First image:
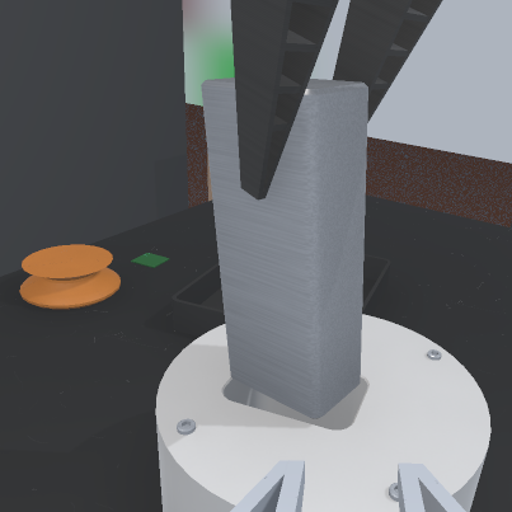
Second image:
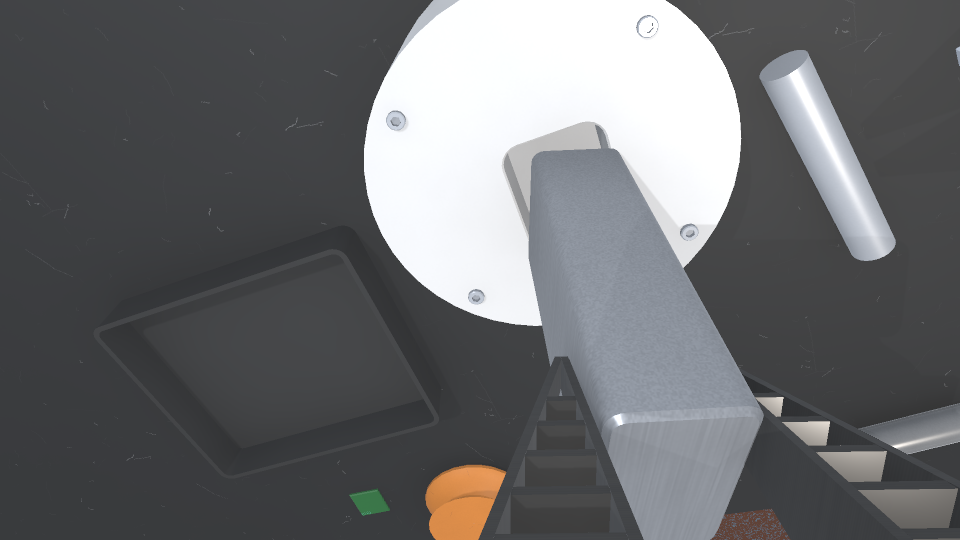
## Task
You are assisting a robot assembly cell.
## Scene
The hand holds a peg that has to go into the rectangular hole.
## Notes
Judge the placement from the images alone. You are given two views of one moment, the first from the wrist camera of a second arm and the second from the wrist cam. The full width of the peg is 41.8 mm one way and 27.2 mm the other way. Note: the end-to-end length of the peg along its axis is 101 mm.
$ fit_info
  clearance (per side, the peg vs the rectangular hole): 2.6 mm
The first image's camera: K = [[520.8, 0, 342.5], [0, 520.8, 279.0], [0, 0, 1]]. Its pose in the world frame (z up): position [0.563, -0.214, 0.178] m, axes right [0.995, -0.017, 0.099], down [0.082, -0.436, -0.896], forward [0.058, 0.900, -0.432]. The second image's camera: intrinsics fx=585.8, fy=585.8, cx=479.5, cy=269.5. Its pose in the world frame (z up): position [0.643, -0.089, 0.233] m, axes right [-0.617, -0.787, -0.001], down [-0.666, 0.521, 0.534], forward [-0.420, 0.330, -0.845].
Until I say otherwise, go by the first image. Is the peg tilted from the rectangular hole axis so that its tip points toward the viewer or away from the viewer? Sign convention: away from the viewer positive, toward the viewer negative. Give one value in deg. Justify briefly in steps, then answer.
If it were straight, the peg would be seen about 53° from end-on
It's seen about 54° from end-on
Its tail end leans 54 - 53 = 1° away from the viewer, so its tip points toward the viewer
So: -1
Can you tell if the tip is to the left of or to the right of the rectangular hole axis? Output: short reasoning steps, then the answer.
Tip at (295, 380), rectangular hole at (297, 386)
Gap along the axis ≈ 2.2 mm
Pushed straight in, it lands at (294, 385)
Its miss has a component of 3.2 px to the left
Scale that way ≈ 2.77 px/mm
Offset = 3.2 / 2.77 = 1.2 mm
So: left
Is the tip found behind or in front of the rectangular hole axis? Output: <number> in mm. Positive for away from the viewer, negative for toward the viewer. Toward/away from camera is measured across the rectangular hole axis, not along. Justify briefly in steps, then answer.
The first image: tip at (295, 380), rectangular hole at (297, 386)
The second image: tip at (571, 208), rectangular hole at (569, 201)
Let g be the gap along the axis, d the offset away from the first image's camera, and s the offset to the right in the first image
s ≈ -1.2 mm
In the first image it looks 2.0 mm out along the axis: 0.79 g + 0.61 d = 2.0
In the second image it looks 0.0 mm across the axis (right is positive): -0.94 d - 0.34 s = 0.0
Solving: g = 2.2 mm, d = 0.4 mm
So: +0.4
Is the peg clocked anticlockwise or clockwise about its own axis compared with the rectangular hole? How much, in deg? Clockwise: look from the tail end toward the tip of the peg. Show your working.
Across its tip, its midline runs from (255, 361) to (339, 401)
Matched to the rectangular hole, that would run from (245, 370) to (347, 390)
So it's rolled about 19° clockwise
So: clockwise, 19 deg
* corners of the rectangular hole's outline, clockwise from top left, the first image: (257, 347), (371, 377), (347, 433), (216, 395)
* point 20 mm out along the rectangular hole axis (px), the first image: (301, 339)
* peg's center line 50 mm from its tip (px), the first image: (290, 252)
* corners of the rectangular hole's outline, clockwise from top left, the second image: (498, 153), (600, 117), (634, 245), (542, 273)
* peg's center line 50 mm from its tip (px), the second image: (605, 308)
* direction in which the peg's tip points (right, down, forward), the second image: [-0.05, -0.60, 0.80]
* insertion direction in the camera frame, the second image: [0.00, -0.53, 0.85]
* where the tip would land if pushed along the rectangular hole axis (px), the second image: (570, 205)
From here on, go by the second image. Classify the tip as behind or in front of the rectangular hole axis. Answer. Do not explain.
behind
